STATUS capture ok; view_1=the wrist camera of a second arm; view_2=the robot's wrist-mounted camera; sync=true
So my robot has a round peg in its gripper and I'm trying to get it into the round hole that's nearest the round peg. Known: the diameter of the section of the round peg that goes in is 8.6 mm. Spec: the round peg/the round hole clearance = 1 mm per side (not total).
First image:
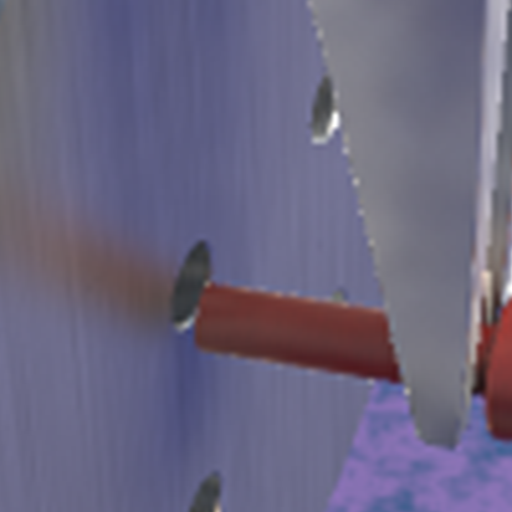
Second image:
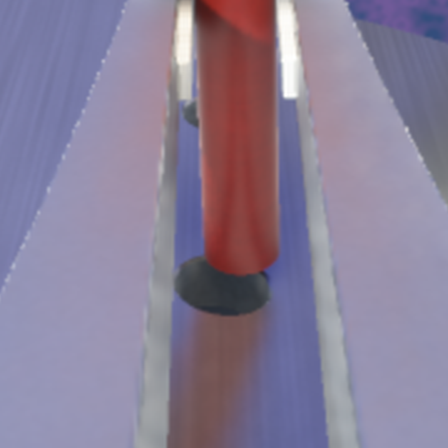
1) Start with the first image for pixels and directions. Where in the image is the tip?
(206, 317)
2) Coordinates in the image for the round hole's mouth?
(192, 285)
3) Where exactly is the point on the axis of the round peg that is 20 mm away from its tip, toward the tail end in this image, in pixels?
(364, 342)
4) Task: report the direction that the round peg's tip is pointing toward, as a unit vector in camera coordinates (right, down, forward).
[-0.91, -0.15, 0.38]
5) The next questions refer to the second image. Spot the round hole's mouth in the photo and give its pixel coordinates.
(222, 283)
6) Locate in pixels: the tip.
(242, 250)
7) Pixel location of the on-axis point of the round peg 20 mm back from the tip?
(237, 96)
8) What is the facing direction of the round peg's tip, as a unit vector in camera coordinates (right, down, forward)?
[0.03, 0.93, 0.36]
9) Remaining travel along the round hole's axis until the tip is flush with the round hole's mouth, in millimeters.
3 mm
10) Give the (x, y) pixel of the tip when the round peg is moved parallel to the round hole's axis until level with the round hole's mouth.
(239, 271)
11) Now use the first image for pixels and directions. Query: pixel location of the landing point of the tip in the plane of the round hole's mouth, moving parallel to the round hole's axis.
(186, 311)
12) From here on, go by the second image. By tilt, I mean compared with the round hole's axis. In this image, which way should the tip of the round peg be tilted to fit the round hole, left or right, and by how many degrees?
Left, 6.7 degrees
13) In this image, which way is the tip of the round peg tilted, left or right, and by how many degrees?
Right, 6.7 degrees
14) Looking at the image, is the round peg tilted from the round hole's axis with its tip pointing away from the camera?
yes
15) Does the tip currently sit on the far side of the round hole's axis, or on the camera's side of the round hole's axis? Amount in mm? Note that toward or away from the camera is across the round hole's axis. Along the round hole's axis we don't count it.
3 mm to the far side
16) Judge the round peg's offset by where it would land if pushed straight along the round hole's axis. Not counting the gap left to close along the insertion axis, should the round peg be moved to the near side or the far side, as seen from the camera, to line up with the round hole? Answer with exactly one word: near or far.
near
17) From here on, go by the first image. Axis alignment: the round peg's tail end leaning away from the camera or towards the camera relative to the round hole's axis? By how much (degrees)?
2.4 deg away
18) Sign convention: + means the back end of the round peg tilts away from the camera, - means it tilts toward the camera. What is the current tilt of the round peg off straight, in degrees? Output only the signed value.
+2.4
